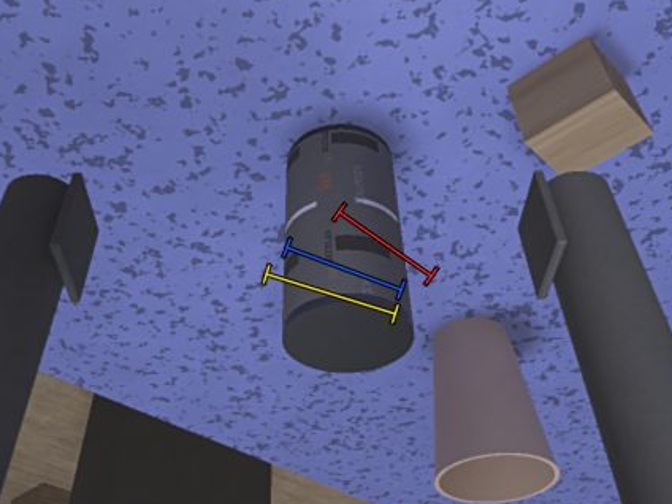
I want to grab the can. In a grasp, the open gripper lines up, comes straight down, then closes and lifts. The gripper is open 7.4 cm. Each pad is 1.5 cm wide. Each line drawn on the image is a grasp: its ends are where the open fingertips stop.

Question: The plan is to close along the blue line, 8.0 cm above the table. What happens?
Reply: It's held firmly, and lifts cleanly.
